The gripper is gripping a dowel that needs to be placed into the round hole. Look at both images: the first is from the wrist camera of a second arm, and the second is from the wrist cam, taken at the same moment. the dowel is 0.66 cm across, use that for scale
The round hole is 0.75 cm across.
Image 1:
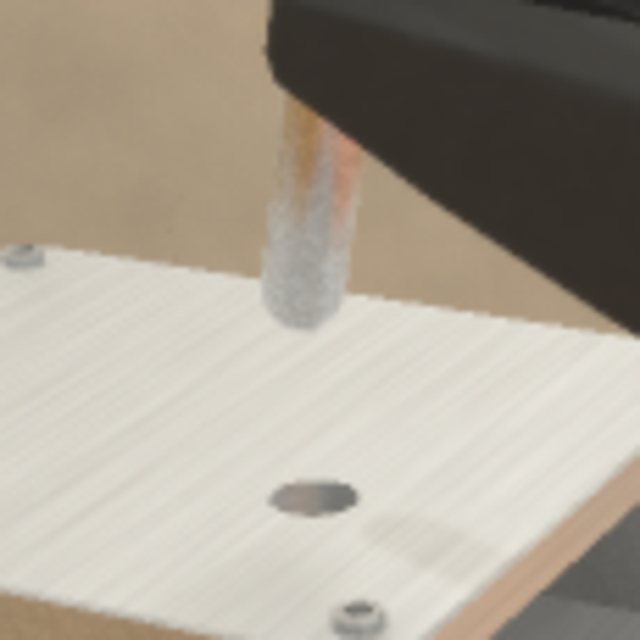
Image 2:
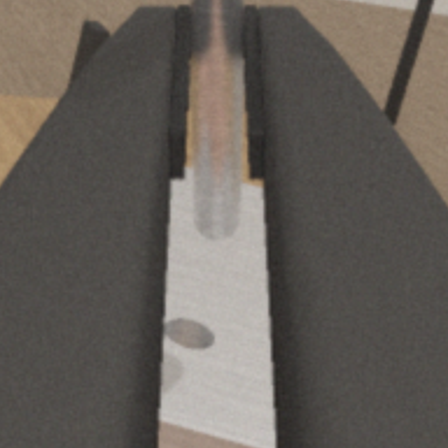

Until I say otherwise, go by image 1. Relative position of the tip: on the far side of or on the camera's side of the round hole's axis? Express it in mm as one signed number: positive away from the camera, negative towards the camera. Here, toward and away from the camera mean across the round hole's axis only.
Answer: 0.4
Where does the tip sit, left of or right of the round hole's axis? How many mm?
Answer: 0.7 mm left
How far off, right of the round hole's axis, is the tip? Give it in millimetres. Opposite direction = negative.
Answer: -0.7
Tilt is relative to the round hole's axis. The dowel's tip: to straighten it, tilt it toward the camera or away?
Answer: Toward, by 20°.
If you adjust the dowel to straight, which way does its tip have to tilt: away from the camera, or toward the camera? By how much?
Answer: Toward the camera, 20 degrees
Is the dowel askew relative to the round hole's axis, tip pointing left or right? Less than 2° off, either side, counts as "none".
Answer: left
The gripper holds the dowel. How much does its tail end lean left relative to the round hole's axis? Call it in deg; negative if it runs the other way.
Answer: -8
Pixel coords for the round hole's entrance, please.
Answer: x=314, y=498
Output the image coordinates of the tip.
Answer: x=298, y=321
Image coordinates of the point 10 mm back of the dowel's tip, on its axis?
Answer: x=311, y=222
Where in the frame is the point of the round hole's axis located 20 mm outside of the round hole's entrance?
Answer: x=304, y=266
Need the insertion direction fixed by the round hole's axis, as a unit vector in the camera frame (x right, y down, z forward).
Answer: [0.01, 0.88, 0.47]
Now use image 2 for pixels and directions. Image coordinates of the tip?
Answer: x=217, y=234
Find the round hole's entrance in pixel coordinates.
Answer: x=189, y=333
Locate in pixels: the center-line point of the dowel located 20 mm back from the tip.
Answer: x=217, y=116
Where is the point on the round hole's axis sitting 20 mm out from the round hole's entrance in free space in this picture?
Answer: x=225, y=206
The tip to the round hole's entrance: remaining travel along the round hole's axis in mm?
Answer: 15.2 mm
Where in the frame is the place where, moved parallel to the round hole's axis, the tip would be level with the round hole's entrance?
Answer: x=189, y=330
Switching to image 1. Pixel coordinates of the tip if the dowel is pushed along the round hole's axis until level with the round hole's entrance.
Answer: x=306, y=496
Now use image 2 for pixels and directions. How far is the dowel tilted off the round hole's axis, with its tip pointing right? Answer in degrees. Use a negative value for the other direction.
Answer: 12
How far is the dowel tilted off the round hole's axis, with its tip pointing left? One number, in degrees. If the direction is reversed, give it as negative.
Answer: -12
